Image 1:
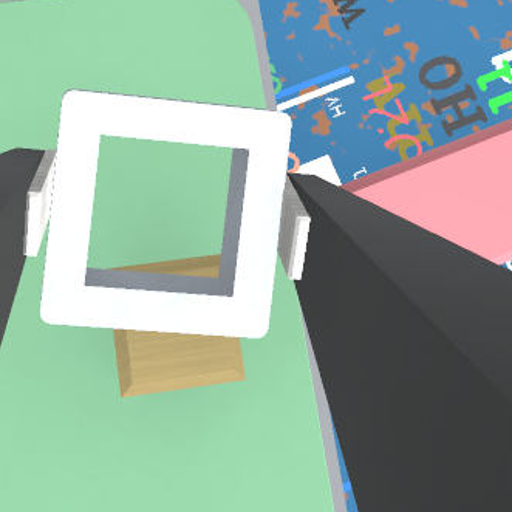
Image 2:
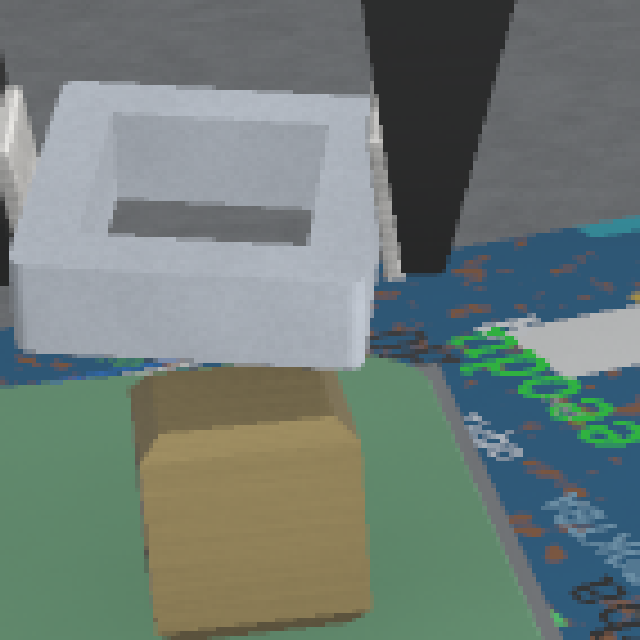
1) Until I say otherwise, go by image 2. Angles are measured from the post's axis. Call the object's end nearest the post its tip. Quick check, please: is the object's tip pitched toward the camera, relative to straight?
No
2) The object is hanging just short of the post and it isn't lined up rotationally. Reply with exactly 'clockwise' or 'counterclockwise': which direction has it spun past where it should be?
clockwise
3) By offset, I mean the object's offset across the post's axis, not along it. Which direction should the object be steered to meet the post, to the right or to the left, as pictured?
It should be steered to the right.
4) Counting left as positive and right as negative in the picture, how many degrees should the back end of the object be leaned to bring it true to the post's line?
2.7°
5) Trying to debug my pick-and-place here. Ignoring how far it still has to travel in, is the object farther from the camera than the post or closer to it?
Farther
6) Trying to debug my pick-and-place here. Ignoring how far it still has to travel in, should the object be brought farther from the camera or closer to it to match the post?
Closer
